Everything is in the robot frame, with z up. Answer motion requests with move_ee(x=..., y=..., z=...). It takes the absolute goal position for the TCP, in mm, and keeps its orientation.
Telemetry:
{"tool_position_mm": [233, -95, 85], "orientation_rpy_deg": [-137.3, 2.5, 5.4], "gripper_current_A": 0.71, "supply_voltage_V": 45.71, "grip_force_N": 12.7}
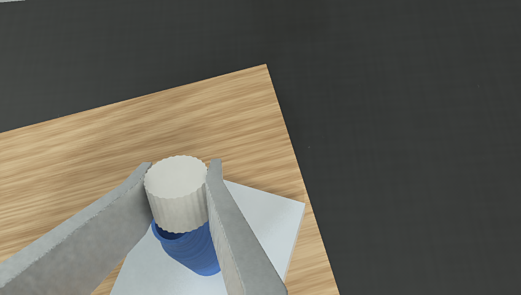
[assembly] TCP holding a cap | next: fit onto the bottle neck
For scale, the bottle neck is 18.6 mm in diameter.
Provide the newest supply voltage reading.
45.71 V
